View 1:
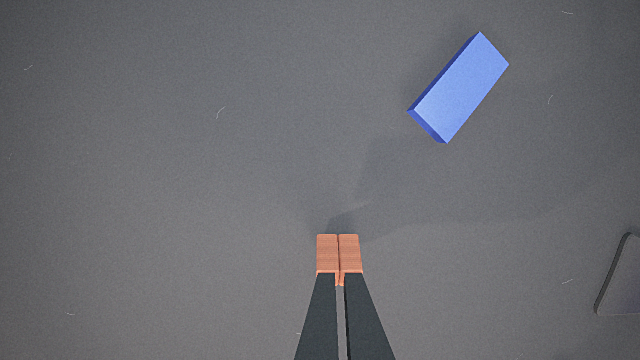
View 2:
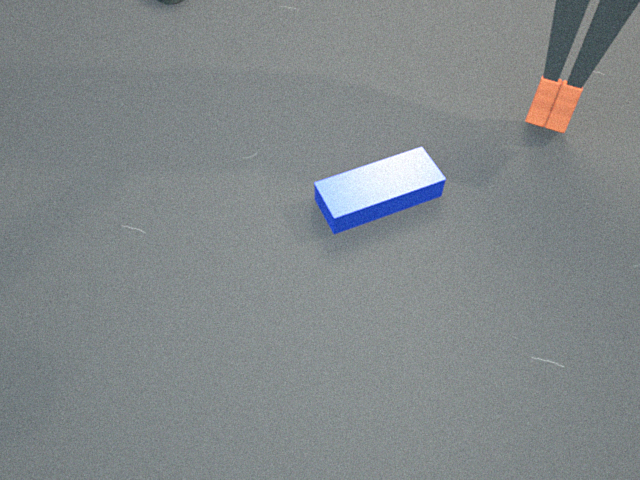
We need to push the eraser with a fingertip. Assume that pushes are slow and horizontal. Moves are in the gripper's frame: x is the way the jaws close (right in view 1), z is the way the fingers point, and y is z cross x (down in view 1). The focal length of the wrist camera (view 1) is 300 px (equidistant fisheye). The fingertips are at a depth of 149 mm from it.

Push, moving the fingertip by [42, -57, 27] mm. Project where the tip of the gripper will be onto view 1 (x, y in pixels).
[423, 117]

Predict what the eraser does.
It slides along with almost no turn.

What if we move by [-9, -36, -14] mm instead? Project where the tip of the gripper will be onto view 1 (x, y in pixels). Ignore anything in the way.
[319, 204]
